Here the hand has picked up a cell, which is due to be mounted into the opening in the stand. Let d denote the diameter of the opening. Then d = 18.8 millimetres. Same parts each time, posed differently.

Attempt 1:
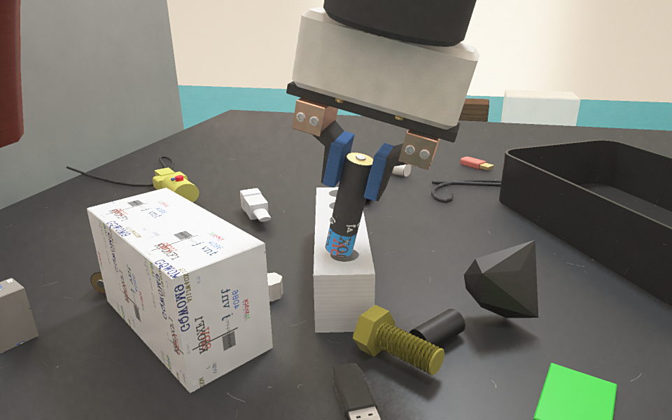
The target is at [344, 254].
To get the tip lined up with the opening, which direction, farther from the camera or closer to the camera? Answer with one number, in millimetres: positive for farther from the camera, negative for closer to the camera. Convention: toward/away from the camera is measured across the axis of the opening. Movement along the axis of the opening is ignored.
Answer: 0

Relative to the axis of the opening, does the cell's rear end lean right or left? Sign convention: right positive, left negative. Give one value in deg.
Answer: 12

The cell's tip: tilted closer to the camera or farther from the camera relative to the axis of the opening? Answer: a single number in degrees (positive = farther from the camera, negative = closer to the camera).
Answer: 6

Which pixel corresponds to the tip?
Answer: [338, 248]

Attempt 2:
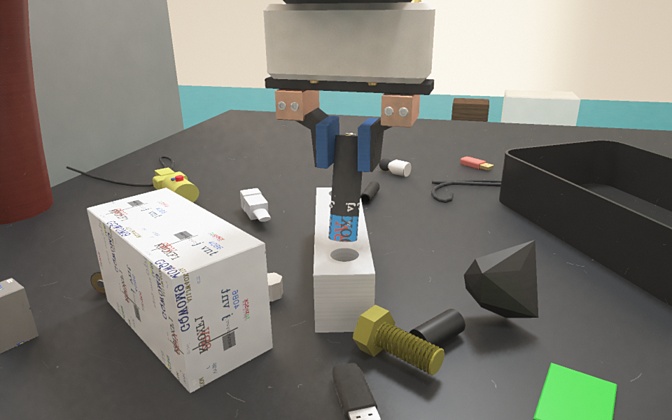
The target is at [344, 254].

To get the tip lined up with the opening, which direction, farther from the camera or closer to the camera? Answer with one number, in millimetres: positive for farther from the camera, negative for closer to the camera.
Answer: 6

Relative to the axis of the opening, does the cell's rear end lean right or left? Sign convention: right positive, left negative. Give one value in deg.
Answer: 4

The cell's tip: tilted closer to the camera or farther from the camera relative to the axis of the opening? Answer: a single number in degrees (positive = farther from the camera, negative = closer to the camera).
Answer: -16

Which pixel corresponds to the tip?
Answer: [342, 239]

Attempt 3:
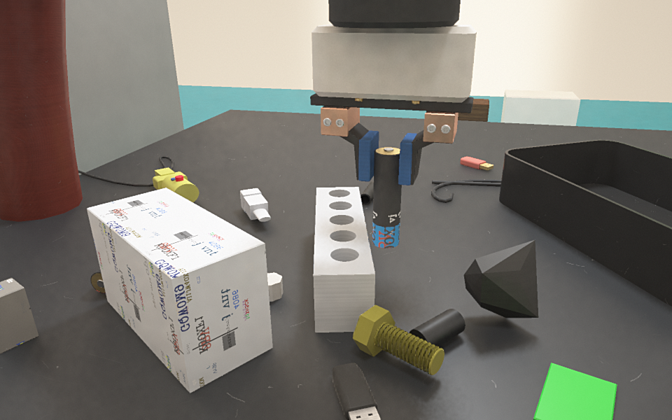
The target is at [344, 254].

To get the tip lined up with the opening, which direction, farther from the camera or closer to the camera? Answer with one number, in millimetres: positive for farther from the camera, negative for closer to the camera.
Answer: -18

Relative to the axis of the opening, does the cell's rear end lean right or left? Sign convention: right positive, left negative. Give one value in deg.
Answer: 0

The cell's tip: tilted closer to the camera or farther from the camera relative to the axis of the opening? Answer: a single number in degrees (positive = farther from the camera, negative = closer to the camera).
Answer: 0

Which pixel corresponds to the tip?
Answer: [385, 242]

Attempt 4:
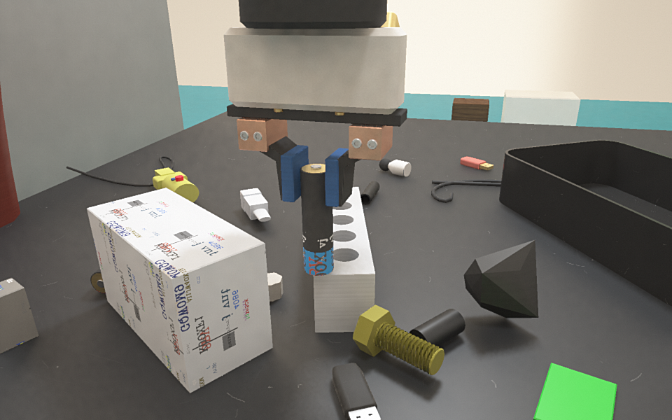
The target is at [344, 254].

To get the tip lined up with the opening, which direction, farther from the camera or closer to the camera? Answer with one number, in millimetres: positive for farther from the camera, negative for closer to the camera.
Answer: 20

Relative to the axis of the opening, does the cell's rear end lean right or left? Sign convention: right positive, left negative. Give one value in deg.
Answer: 0

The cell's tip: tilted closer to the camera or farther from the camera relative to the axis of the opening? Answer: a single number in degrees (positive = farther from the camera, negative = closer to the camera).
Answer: 0

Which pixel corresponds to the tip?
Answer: [318, 268]

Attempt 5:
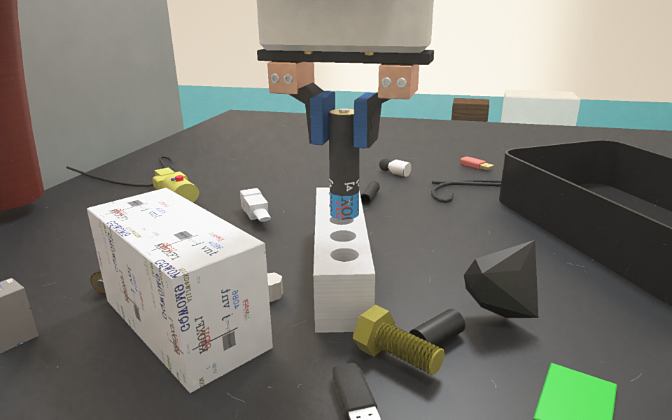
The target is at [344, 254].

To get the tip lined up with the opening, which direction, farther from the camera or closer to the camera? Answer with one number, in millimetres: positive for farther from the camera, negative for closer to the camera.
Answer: 0

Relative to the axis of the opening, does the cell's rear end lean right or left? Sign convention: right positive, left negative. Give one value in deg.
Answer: 0

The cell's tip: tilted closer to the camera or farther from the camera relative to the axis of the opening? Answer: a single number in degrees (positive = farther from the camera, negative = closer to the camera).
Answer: 0

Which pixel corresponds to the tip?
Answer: [344, 214]

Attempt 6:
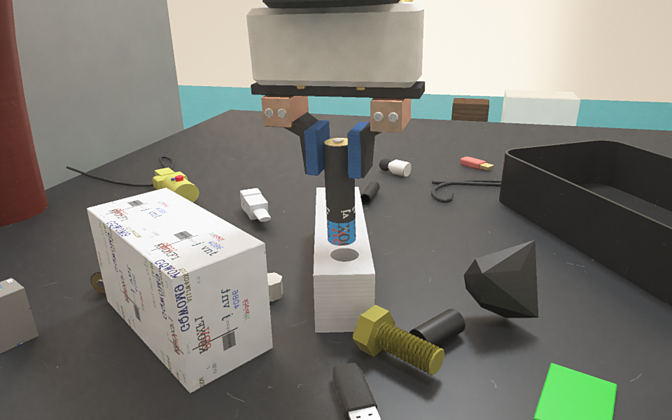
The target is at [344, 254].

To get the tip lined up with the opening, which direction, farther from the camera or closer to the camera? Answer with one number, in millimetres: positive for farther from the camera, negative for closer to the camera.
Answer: 1

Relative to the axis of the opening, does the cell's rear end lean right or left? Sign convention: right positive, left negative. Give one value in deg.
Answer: -2

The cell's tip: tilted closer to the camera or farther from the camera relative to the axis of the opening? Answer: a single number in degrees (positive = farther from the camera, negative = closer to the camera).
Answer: 2

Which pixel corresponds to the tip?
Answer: [341, 239]

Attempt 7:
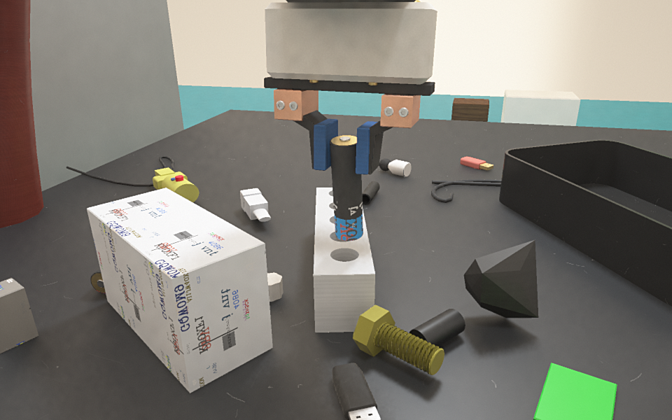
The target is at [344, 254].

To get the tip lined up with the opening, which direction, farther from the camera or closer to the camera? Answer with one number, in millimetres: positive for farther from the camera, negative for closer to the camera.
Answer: -5

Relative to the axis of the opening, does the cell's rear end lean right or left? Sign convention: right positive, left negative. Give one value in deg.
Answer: -2

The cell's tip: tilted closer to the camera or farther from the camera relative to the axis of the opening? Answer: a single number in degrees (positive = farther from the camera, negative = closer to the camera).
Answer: 6

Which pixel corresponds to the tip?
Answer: [349, 233]

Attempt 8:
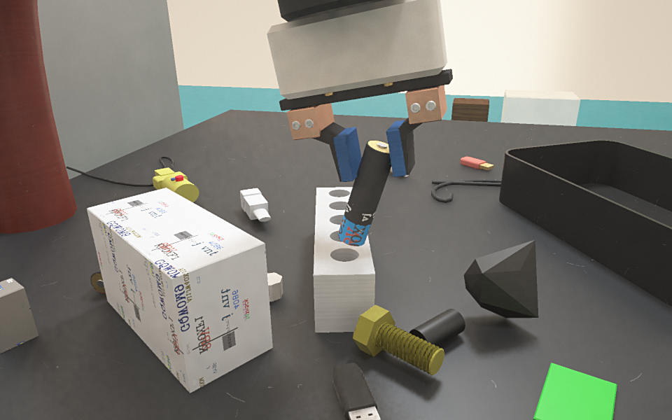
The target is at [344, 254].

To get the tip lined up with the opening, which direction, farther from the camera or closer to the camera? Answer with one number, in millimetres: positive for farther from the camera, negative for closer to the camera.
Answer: 1

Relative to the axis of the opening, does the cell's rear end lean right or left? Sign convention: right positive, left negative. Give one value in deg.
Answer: 16

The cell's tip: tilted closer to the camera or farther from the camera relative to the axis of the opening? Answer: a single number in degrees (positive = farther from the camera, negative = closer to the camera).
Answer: 5

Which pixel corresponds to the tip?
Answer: [351, 238]
